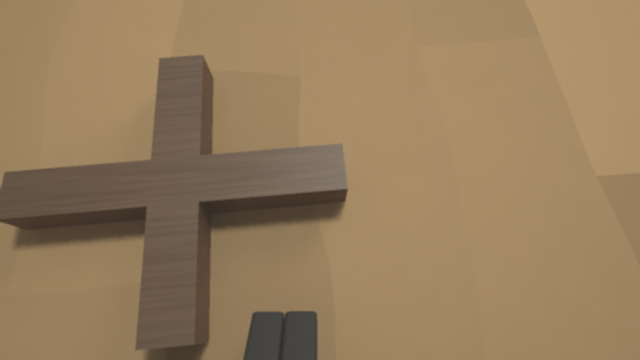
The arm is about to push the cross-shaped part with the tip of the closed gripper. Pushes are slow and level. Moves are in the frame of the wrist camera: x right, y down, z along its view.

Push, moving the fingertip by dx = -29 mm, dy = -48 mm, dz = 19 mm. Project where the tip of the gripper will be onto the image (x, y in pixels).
(202, 150)

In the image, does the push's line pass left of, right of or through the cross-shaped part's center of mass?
Right of it

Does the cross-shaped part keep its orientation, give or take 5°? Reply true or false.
false

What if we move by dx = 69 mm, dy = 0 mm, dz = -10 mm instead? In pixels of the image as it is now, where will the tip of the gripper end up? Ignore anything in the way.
(568, 341)
